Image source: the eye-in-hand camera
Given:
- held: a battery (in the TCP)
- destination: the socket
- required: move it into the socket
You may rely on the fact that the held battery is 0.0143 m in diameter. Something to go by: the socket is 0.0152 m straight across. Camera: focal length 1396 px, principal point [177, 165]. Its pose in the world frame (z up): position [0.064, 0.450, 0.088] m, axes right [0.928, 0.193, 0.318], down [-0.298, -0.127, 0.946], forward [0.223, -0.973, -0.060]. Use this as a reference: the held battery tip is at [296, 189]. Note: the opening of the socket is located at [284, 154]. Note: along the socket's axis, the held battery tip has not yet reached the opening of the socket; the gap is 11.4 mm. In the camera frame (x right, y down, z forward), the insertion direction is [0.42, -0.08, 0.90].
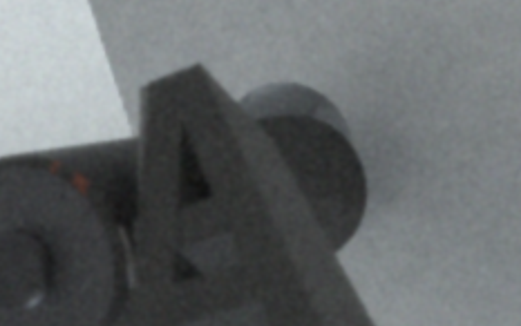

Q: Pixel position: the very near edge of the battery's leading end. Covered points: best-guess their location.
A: [366, 172]

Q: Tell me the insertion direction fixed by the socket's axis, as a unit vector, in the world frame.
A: [0.62, -0.79, 0.00]

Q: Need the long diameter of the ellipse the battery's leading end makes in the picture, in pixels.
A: 150 px

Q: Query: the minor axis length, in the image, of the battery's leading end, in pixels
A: 140 px

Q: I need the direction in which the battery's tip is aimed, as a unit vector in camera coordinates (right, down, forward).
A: [0.42, -0.08, 0.90]

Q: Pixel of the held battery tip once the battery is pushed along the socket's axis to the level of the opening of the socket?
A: [334, 178]

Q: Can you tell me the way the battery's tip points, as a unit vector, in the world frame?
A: [0.62, -0.79, 0.00]

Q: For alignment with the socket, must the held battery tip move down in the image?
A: no

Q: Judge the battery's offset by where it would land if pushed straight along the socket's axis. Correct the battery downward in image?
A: No

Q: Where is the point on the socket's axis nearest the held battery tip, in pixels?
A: [243, 163]

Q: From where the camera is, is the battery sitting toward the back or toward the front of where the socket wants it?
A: front

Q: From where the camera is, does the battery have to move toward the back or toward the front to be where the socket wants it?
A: back

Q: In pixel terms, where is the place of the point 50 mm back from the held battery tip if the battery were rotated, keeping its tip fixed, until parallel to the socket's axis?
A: [23, 268]

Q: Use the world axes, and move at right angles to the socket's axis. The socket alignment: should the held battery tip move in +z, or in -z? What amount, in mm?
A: -z, 4.0 mm

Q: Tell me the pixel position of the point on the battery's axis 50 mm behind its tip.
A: [23, 268]
